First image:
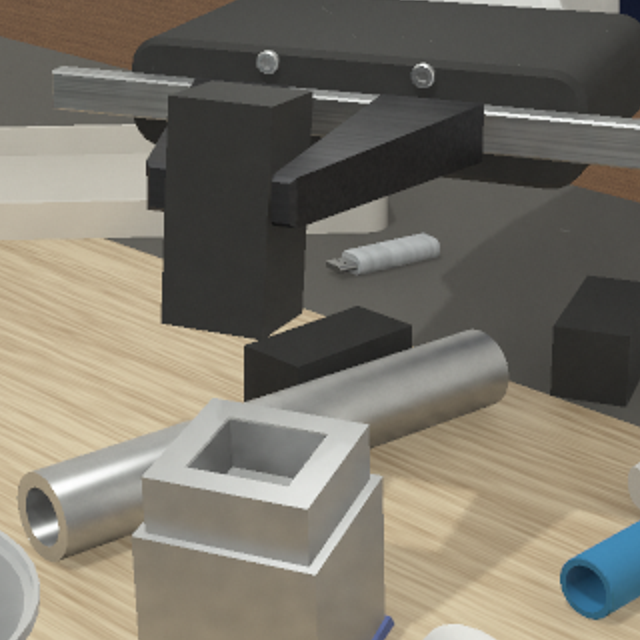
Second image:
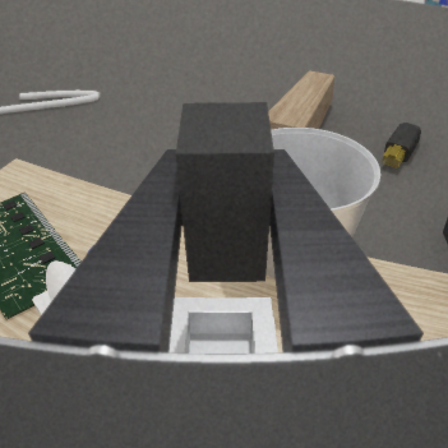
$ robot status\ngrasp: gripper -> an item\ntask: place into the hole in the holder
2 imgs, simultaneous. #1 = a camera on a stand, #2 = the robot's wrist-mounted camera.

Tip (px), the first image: [232, 318]
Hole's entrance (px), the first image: [257, 450]
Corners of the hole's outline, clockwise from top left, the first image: [229, 417], [325, 434], [287, 485], [187, 466]
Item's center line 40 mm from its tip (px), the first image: [241, 105]
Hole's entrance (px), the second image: [220, 334]
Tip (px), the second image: [227, 253]
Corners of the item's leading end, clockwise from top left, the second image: [192, 228], [261, 227], [265, 281], [188, 282]
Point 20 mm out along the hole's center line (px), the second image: [219, 289]
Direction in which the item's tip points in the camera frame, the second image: [0.01, 0.84, 0.54]
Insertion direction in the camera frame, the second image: [0.00, 0.92, 0.39]
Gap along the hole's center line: 29.6 mm
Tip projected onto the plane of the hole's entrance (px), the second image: [226, 325]
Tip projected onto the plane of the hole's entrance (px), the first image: [239, 458]
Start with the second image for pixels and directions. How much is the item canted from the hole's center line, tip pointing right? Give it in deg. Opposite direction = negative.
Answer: +1
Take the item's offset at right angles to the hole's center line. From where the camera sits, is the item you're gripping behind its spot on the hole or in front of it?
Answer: Behind
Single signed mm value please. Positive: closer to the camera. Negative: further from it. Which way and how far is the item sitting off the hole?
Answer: -4.1
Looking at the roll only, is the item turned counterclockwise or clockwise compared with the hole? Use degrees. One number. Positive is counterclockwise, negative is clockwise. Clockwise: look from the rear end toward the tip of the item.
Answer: 0
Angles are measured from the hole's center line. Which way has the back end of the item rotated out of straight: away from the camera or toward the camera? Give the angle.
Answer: Toward the camera, 10°
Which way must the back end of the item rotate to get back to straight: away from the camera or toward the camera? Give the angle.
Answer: Away from the camera, 10°
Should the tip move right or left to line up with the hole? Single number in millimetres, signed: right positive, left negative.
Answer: -2.1
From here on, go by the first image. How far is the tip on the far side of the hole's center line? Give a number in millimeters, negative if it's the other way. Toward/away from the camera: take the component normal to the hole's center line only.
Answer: -2.9
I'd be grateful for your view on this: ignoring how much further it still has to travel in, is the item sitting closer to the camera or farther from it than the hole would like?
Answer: closer
